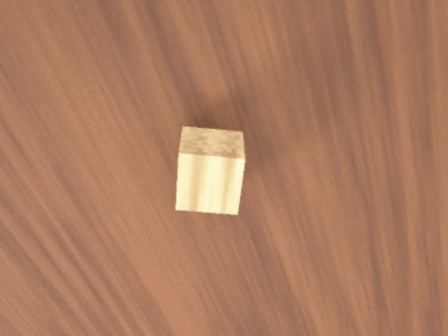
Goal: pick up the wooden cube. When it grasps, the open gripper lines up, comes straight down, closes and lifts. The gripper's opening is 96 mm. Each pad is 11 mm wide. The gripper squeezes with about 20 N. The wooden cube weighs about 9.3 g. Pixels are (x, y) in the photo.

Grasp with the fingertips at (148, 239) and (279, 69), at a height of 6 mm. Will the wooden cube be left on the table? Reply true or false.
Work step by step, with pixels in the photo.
Way in: clear.
The fingers overlap it by 19 mm from their tips.
Width at the pads: 27 mm
Once gripped, the pads press on it about 5° from head-on.
Weight: about 9.3 g
Center of mass: (209, 170), 1 mm horizontally from the middle of where it's gripped
The pads can hold that.
Answer: false
